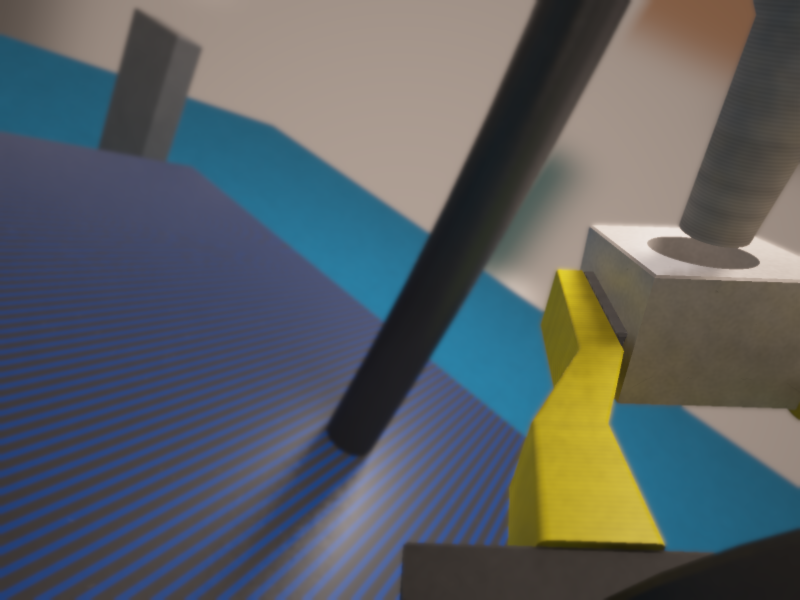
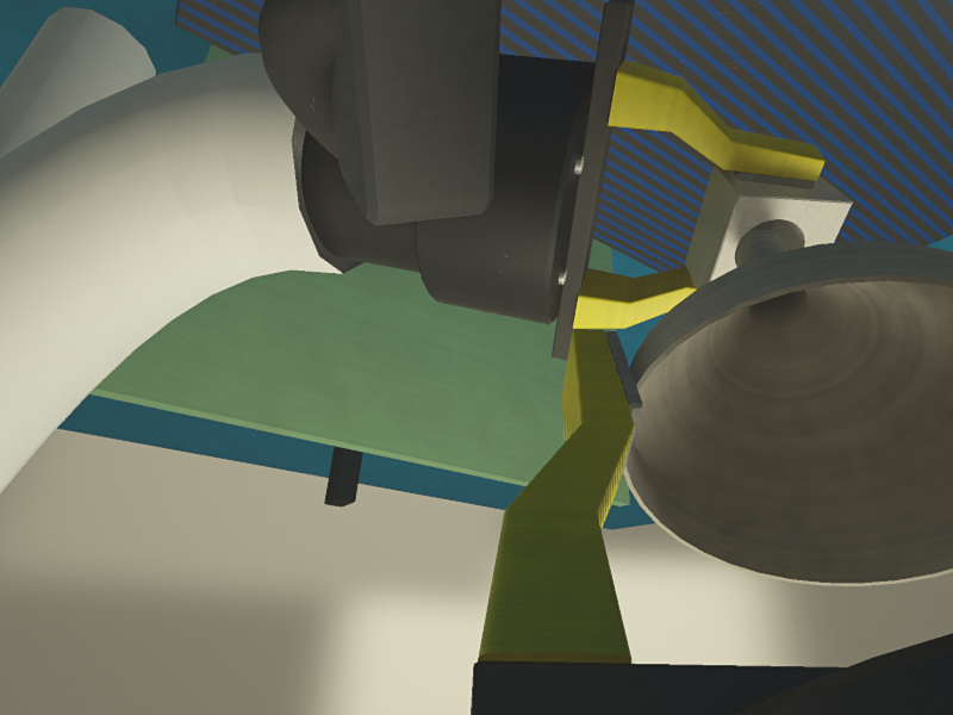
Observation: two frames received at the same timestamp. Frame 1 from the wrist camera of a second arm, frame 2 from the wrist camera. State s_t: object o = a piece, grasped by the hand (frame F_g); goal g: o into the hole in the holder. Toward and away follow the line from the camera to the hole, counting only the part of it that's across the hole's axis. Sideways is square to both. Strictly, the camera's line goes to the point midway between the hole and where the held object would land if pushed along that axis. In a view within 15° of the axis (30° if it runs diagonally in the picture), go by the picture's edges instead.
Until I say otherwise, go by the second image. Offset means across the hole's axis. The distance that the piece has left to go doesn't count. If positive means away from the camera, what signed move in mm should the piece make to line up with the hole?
+5.2 mm

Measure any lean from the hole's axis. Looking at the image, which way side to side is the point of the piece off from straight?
Right

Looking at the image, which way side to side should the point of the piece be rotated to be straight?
Left

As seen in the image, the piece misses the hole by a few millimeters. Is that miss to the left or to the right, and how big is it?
To the left, 1.6 mm

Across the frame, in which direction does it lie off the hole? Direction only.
left

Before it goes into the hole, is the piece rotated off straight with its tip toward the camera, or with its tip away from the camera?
It's rotated with its tip away from the camera.

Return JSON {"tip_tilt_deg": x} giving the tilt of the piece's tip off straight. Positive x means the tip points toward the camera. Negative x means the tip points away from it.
{"tip_tilt_deg": -8}
